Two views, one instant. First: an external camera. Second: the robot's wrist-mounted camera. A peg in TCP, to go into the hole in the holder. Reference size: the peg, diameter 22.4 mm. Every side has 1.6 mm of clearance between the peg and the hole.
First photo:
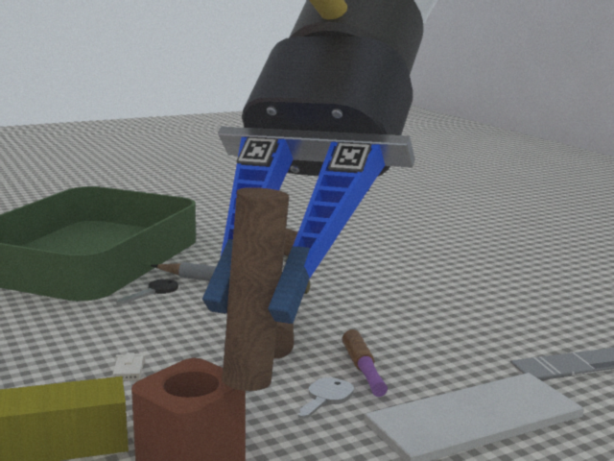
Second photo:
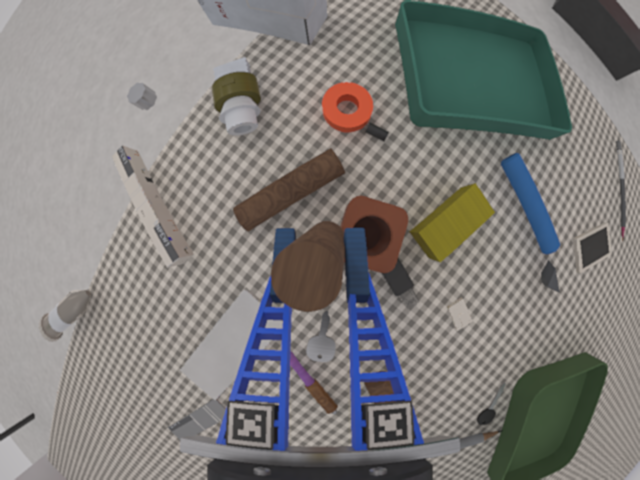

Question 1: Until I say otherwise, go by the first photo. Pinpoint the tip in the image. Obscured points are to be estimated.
[246, 379]

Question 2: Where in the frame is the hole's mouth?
[191, 382]

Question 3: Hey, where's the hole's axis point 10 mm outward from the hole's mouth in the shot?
[191, 363]

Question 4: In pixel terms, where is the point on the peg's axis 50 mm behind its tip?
[256, 274]

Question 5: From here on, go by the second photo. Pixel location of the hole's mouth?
[371, 236]

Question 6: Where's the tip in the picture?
[326, 239]

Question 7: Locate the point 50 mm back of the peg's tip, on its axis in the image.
[318, 255]

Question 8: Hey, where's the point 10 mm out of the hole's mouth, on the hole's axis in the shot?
[373, 236]

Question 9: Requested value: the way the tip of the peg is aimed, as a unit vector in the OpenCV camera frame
[0.10, -0.14, 0.99]

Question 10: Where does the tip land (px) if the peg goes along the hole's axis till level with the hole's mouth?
[327, 238]

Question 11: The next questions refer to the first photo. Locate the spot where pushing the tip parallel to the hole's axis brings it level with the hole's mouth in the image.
[246, 393]

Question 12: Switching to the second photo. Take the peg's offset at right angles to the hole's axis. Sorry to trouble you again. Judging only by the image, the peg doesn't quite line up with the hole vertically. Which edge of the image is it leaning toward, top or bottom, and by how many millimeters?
Bottom, 1.8 mm

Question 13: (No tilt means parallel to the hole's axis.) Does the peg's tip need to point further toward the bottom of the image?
Yes

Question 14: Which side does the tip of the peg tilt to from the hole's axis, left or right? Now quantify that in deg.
right, 2.9 deg

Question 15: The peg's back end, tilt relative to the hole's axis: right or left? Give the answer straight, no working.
left
